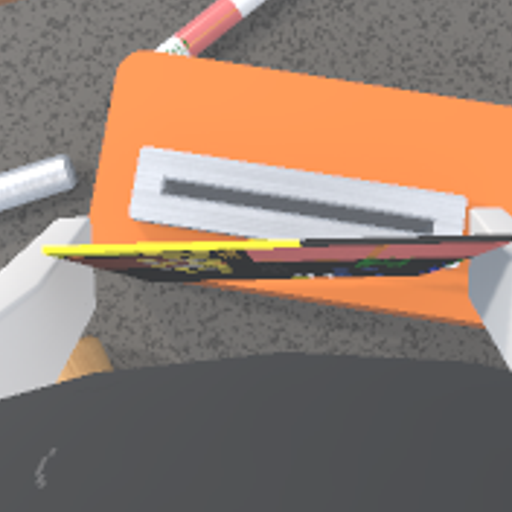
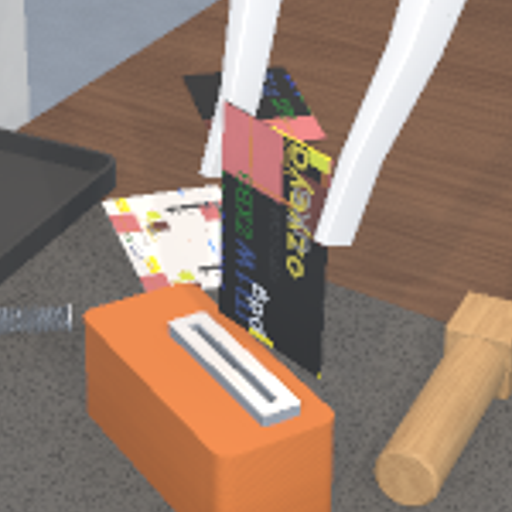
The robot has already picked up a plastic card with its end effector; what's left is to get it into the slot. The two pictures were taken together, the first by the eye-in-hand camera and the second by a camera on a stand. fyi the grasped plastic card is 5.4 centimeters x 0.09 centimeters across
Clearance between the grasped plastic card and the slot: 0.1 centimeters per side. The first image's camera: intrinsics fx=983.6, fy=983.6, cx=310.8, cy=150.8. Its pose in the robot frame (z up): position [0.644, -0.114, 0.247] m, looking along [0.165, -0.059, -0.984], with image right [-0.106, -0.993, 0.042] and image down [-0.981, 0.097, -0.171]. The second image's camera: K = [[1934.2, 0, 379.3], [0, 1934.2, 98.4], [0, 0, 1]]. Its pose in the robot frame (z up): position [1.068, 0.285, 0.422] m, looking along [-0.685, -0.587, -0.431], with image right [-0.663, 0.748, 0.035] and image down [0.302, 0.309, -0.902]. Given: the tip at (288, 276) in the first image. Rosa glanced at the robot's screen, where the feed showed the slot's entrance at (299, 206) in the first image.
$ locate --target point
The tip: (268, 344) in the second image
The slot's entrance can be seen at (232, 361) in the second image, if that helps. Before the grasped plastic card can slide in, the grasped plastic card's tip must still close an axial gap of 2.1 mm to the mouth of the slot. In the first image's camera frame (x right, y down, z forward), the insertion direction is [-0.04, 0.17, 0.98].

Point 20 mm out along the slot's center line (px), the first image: (302, 194)
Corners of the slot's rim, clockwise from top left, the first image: (165, 179), (434, 220), (433, 234), (162, 193)
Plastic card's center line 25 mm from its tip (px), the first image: (286, 270)
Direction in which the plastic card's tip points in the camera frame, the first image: [-0.01, 0.17, 0.99]
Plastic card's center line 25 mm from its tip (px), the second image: (270, 284)
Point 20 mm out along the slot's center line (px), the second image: (232, 312)
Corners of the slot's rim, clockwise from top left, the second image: (190, 325), (197, 323), (277, 399), (270, 401)
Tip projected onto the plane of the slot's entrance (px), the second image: (268, 349)
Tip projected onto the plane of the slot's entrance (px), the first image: (288, 277)
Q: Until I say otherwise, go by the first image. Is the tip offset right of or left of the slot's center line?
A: Left
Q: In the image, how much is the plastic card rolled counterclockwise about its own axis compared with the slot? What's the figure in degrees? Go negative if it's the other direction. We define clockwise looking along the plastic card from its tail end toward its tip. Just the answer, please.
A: 10
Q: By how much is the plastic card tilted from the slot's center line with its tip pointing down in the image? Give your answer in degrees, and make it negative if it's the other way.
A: 0
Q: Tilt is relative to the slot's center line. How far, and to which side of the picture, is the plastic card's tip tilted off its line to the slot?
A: 2° to the right
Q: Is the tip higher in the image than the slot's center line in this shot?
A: No
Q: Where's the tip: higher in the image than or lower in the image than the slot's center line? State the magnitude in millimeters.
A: Lower, 14 mm
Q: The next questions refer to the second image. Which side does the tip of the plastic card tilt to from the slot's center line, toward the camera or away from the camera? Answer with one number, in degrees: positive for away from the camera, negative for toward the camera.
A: 1
